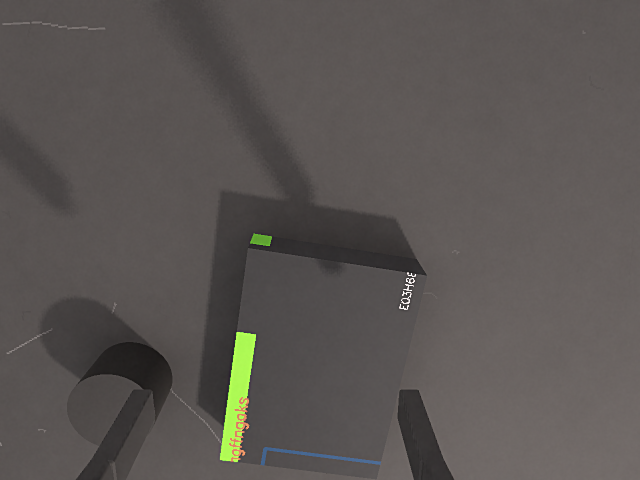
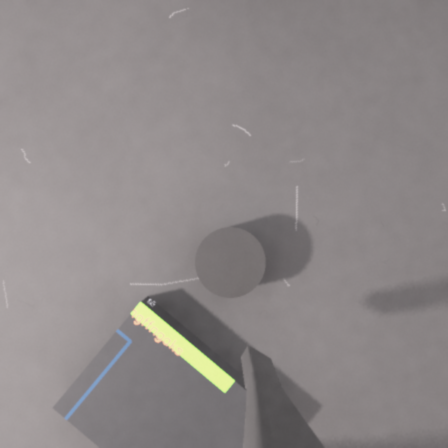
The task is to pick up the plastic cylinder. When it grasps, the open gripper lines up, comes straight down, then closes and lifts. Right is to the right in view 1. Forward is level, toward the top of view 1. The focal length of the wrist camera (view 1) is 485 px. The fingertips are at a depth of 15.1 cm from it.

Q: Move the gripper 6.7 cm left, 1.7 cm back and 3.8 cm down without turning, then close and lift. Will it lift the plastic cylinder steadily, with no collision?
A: Yes

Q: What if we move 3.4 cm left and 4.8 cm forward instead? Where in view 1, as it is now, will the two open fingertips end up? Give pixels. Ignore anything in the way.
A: (14, 258) and (285, 259)

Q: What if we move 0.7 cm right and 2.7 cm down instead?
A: (196, 358) and (404, 358)

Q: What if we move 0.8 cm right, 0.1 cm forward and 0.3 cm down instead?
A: (181, 396) and (421, 396)

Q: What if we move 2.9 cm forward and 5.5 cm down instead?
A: (189, 259) and (378, 260)

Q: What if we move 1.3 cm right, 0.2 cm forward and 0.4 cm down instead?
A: (198, 391) and (436, 391)

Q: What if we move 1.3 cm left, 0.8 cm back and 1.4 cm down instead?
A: (130, 401) and (352, 401)

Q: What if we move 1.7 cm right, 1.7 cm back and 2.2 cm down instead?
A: (225, 405) and (432, 405)

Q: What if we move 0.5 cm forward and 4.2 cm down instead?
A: (186, 327) and (380, 328)
